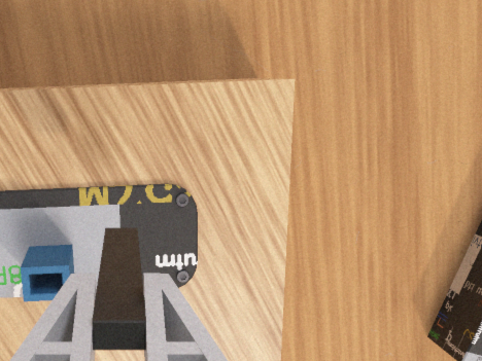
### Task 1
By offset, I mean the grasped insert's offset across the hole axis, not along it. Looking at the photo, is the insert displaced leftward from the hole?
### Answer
No

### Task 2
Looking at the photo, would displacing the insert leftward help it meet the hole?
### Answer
Yes

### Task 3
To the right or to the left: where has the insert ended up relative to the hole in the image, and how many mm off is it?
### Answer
To the right, 21.5 mm

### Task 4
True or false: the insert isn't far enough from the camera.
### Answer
True

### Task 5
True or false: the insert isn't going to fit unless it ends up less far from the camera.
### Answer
False

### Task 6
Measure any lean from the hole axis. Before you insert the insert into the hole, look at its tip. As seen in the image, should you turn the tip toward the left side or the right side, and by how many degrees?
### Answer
The left side, 2 degrees

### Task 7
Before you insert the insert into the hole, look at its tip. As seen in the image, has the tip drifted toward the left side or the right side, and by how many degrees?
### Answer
The right side, 2 degrees

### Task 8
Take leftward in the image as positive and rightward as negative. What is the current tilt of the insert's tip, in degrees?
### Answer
-2°
